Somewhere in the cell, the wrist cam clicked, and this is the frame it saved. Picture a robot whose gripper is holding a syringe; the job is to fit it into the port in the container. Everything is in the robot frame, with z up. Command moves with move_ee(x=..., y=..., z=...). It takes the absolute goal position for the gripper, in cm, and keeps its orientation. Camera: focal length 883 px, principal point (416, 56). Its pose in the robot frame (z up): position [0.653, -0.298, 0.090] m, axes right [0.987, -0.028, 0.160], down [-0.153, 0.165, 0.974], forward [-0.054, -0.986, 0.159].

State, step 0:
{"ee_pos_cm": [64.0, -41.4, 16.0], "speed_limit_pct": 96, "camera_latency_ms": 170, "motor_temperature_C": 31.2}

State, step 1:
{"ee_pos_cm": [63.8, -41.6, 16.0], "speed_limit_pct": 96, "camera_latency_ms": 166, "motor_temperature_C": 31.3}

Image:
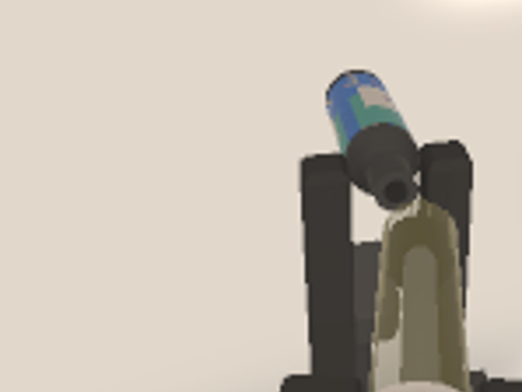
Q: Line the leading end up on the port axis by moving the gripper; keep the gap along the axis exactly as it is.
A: move_ee(x=63.5, y=-41.5, z=15.9)
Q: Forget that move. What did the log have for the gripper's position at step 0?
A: [64.0, -41.4, 16.0]
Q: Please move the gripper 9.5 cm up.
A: move_ee(x=63.8, y=-41.6, z=25.5)
